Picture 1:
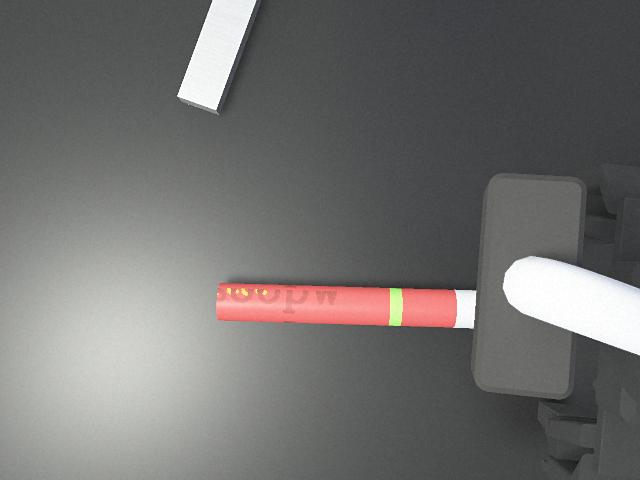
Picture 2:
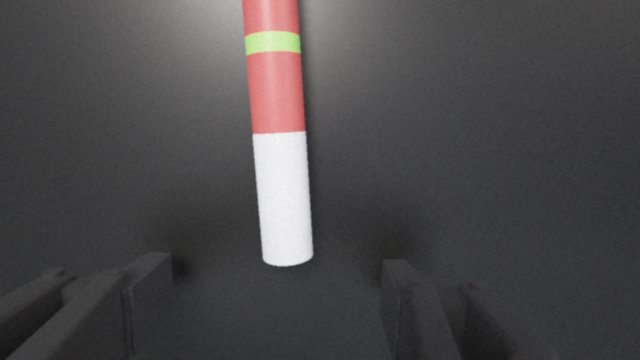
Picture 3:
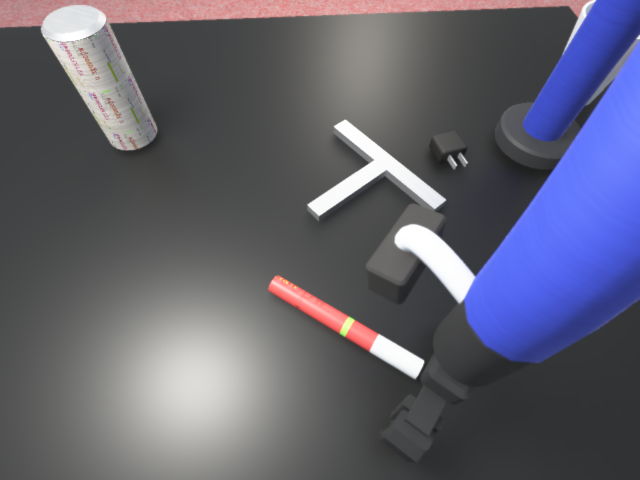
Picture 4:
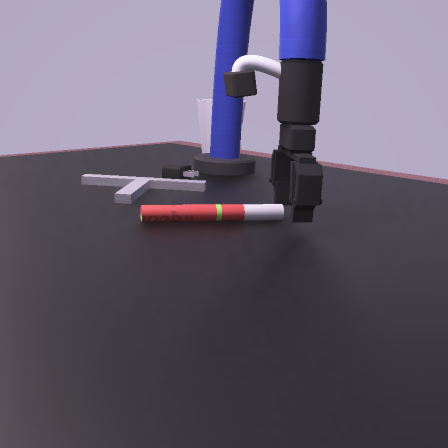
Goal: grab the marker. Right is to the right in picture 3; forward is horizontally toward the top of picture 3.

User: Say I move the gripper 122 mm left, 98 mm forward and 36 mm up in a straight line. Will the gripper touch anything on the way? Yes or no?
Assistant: No
